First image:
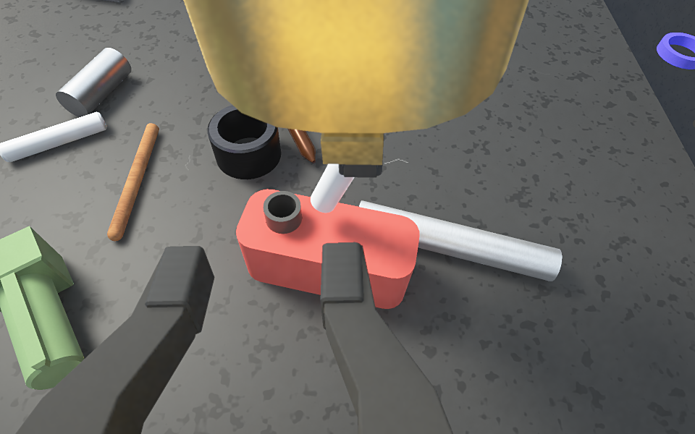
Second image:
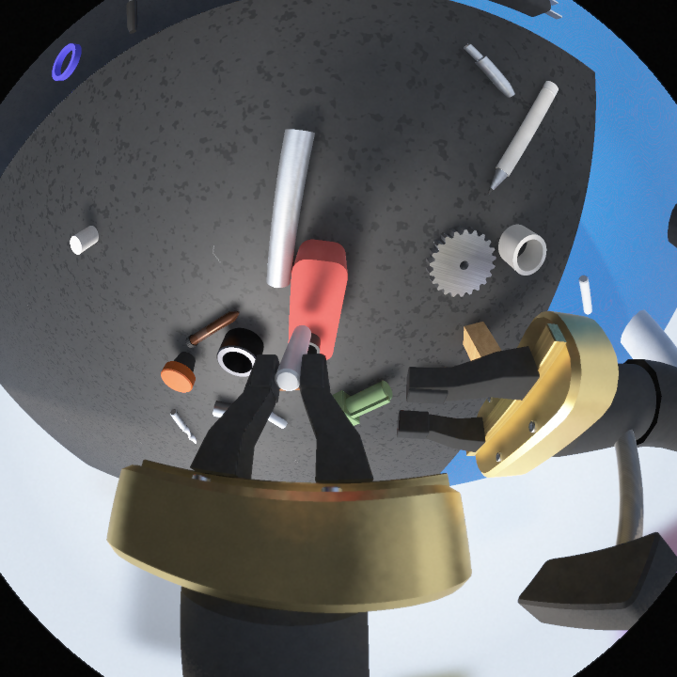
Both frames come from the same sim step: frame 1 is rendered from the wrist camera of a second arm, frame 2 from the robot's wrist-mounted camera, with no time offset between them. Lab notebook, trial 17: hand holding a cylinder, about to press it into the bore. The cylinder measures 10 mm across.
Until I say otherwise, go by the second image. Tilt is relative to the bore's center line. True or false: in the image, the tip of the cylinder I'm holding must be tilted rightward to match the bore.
False
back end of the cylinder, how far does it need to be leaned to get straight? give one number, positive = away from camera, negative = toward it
+18°
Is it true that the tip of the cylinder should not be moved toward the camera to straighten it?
No
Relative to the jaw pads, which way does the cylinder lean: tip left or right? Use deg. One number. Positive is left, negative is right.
0
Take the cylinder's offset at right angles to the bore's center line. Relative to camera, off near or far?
Near
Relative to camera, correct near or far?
Far
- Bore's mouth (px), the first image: (281, 205)
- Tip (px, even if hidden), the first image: (322, 203)
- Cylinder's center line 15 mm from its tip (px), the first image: (335, 180)
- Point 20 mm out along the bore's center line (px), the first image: (276, 172)
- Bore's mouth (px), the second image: (307, 351)
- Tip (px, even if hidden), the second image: (302, 333)
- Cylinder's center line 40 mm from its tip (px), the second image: (290, 369)
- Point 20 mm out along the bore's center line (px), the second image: (305, 377)
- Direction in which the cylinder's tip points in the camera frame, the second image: [-0.01, -0.39, 0.92]
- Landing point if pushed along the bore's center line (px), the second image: (302, 331)
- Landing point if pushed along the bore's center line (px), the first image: (322, 205)
